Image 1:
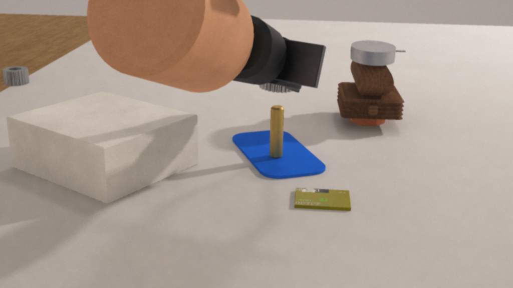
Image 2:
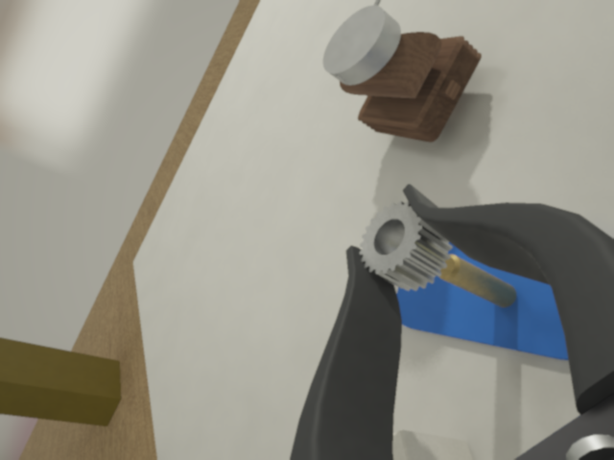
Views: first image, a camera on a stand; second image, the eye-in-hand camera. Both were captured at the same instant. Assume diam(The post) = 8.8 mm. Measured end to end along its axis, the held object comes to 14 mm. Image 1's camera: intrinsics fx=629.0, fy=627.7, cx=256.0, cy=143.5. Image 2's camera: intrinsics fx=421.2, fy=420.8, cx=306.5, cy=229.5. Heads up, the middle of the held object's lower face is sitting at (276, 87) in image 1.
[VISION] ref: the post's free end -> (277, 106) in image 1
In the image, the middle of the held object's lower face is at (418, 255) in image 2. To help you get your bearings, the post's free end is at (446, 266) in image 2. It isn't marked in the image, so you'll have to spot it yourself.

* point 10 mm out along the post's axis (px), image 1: (277, 91)
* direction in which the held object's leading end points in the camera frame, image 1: [-0.08, 0.93, 0.35]
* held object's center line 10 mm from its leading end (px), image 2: (397, 242)
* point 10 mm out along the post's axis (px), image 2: (426, 256)
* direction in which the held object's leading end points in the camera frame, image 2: [0.75, 0.41, 0.52]
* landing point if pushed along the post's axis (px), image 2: (444, 267)
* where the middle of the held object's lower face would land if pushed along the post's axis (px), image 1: (276, 106)
